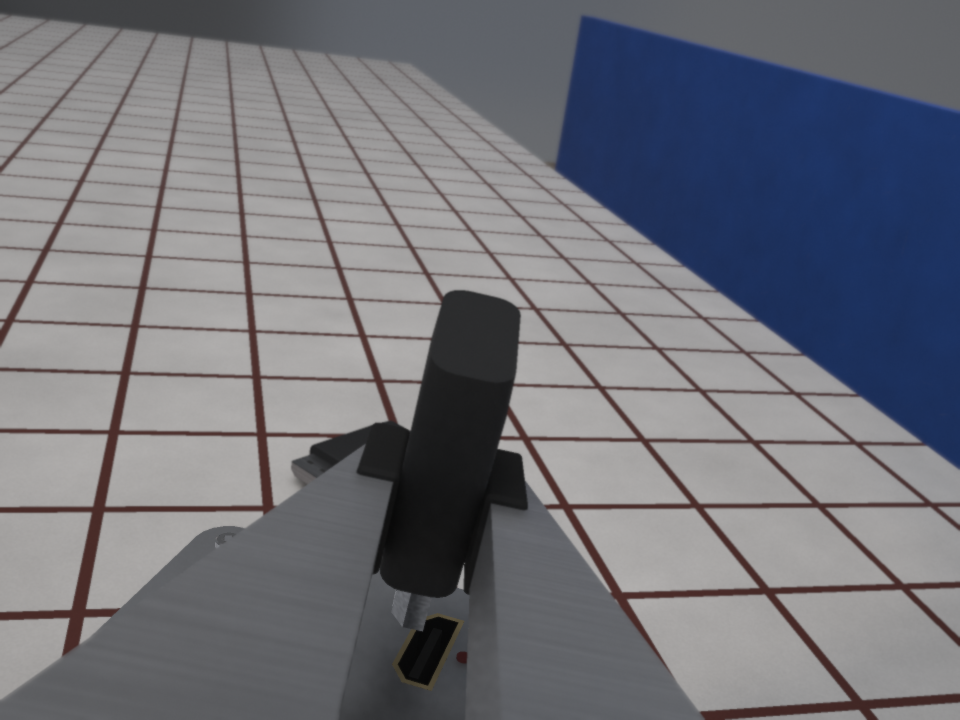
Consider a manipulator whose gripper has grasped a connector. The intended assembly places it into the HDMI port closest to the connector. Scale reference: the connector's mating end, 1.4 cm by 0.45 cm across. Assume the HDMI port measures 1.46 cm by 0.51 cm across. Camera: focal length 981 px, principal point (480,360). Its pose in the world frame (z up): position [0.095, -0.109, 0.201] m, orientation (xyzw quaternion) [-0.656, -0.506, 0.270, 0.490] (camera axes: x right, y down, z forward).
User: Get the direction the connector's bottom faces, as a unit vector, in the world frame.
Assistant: [-0.21, 0.00, -0.98]

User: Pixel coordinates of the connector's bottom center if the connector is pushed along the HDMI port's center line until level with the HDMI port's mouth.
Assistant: (405,639)

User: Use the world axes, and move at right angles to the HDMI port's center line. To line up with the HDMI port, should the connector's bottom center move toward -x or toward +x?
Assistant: +x

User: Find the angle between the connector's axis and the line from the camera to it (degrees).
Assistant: 44°

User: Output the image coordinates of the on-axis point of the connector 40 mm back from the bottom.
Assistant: (474,348)

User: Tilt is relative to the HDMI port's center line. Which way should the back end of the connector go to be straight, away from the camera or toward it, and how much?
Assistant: Away from the camera, 11 degrees.

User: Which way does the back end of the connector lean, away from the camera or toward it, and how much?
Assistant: Toward the camera, 11 degrees.

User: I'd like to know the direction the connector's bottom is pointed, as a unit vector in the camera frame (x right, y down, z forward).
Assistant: [-0.21, 0.81, 0.54]

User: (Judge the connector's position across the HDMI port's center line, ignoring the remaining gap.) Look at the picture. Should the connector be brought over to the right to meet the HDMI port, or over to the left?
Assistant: right

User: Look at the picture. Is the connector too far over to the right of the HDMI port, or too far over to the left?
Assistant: left

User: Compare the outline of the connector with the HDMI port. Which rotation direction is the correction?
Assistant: Clockwise

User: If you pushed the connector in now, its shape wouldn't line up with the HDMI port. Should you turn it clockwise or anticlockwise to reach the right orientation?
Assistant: Turn it clockwise.

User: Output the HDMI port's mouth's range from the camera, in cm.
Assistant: 14.2 cm

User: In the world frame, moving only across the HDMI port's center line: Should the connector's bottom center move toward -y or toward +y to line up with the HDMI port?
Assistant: +y

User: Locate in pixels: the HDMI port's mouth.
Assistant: (426,647)

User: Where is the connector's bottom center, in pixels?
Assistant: (412,589)

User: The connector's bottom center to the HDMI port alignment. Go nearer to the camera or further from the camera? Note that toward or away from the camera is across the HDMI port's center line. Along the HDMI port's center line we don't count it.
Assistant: Nearer

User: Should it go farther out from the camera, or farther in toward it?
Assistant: Farther in toward the camera, 1.0 mm.

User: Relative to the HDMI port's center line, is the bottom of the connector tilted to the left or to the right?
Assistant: Left
